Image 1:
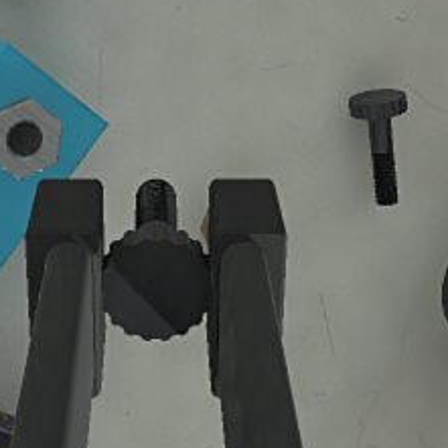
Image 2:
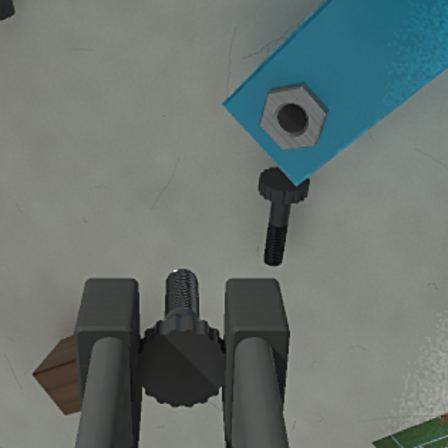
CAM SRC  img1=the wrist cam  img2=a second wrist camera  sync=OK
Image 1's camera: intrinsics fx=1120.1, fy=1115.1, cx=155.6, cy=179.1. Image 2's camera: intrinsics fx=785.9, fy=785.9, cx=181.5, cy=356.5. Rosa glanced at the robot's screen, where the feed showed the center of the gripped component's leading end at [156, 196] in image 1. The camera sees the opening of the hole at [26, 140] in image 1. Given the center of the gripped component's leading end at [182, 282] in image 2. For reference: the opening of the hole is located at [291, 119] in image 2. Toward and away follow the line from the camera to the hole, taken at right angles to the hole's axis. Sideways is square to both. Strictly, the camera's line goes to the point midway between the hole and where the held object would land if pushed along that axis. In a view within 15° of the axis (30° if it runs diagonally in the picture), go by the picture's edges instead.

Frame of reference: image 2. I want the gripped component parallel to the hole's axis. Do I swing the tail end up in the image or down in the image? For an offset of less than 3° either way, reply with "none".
Down

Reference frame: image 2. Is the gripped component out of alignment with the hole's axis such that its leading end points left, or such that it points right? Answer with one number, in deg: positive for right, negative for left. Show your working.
Leading end at [182, 282]
20 mm back along its center line: [182, 339]
If it were straight, that would be at [133, 348]
The difference has a component of 46.2 px right
At about 5.79 px/mm, that's 46.2 / 5.79 = 8.0 mm
Its tail end leans asin(8.0 / 20) = 24° that way, so its leading end points left
Final answer: -24

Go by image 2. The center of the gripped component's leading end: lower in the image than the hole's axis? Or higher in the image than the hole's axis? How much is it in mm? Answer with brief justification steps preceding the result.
Leading end at [182, 282], hole at [291, 119]
Gap along the axis ≈ 63.5 mm
Pushed straight in, it lands at [290, 136]
Its miss has a component of 16.2 px down in the image
Scale that way ≈ 4.0 px/mm
Offset = 16.2 / 4.0 = 4.0 mm
Final answer: Lower, 4.0 mm
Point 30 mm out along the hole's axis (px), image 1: [78, 173]
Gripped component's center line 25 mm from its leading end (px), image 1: [156, 276]
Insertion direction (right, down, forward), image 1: [-0.40, -0.22, 0.89]
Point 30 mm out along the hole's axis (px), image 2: [246, 178]
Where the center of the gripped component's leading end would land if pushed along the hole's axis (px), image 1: [25, 119]
